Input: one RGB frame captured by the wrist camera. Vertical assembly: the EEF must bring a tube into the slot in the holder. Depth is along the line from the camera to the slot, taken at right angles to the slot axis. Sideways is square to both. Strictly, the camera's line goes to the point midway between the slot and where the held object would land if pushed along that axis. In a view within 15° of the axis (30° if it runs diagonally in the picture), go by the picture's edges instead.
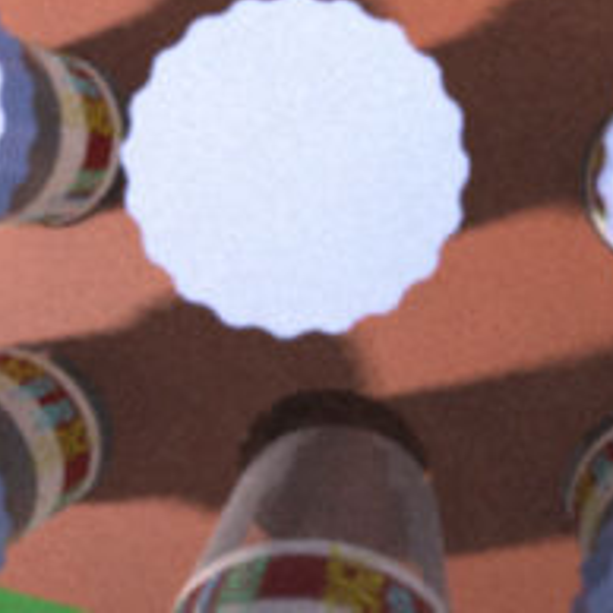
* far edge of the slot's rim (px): (296, 553)
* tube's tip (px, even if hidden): (335, 513)
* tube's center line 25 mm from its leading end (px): (322, 593)
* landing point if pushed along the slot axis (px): (345, 490)
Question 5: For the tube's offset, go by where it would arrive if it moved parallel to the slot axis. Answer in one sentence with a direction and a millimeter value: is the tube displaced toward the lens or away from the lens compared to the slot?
It is displaced 1.0 mm away from the lens.
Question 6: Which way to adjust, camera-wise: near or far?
Near.
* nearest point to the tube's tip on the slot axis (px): (320, 499)
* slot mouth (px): (331, 477)
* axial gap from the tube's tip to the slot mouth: 9.8 mm
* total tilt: 4.6°
